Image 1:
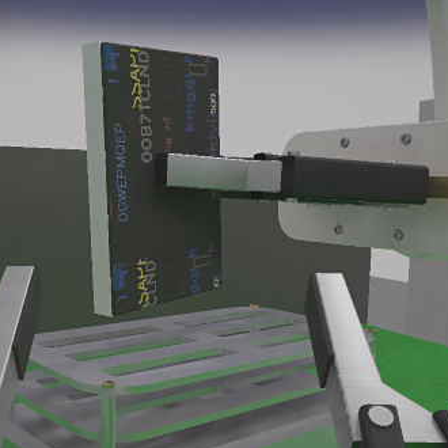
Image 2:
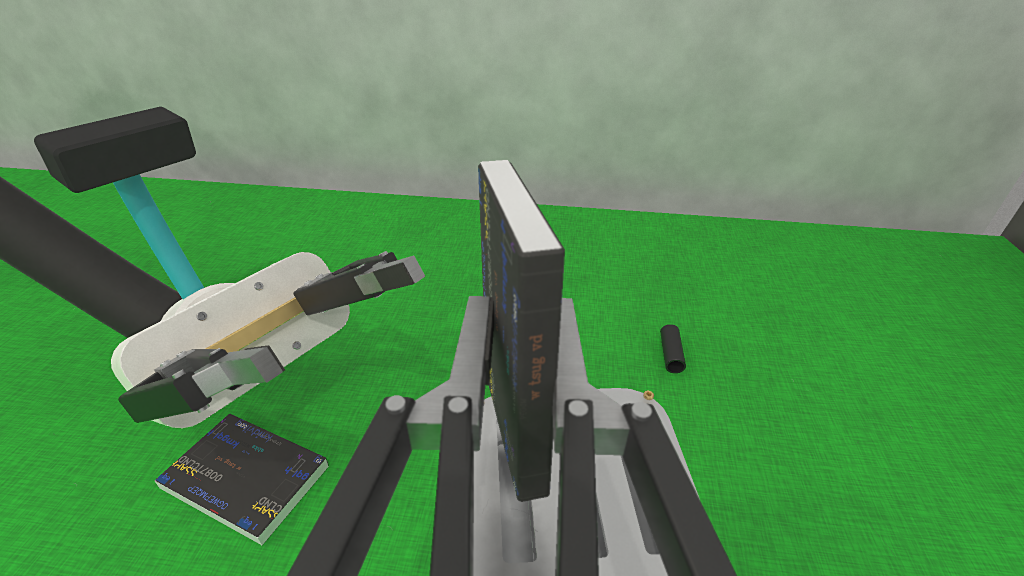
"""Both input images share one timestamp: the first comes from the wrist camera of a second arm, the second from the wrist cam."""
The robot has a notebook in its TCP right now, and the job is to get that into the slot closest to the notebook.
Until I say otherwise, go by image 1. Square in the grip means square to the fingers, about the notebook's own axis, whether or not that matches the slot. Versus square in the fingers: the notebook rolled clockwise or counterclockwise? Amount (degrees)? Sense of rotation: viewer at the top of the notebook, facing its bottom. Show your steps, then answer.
Across its bottom, its midline runs from [153, 297] to [172, 300]
Square in the fingers, that would run from [156, 297] to [169, 301]
So it's rolled about 14° counterclockwise
Final answer: counterclockwise, 14°
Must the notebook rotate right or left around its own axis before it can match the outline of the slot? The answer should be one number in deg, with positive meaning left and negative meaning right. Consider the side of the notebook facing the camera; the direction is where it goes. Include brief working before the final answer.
Across its bottom, its midline runs from [153, 297] to [172, 300]
Matched to the slot, that would run from [155, 297] to [170, 301]
So it's rolled about 9° right
Final answer: 9
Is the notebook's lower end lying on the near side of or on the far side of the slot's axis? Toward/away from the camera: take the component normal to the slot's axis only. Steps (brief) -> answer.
Image 1: bottom at [162, 299], slot at [172, 360]
Image 2: bottom at [514, 428], slot at [514, 480]
Let g be the gap along the axis, d the offset away from image 1's camera, and s the offset to the right in image 1
s ≈ -4.2 mm
In image 1 it looks 22.2 mm out along the axis: 0.97 g + 0.26 d = 22.2
In image 2 it looks -0.4 mm across the axis (right is positive): 0.82 d - 0.57 s = -0.4
Solving: g = 23.8 mm, d = -3.4 mm
Final answer: near side
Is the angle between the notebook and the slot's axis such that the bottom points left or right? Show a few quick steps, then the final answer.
Bottom at [162, 299]
50 mm back along its center line: [158, 161]
If it were straight, that would be at [166, 161]
The difference has a component of 7.3 px left
At about 2.79 px/mm, that's 7.3 / 2.79 = 2.6 mm
Its top leans asin(2.6 / 50) = 3° that way, so its bottom points right
Final answer: right
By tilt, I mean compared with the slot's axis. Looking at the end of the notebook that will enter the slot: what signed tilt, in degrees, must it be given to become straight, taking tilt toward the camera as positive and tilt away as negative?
3°
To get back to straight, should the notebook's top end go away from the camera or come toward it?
Away
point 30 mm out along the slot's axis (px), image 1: [174, 281]
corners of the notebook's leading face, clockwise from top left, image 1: [94, 312], [203, 284], [221, 287], [113, 316]
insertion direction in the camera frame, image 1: [-0.02, 0.99, 0.11]
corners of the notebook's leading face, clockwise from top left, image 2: [487, 375], [509, 371], [548, 497], [519, 502]
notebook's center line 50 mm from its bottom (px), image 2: [514, 314]
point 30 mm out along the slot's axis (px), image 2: [515, 430]
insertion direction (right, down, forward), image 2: [-0.01, 0.80, 0.60]
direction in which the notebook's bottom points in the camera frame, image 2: [0.00, 0.84, 0.55]
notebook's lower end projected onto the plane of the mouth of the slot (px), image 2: [513, 467]
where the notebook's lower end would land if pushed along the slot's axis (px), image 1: [161, 362]
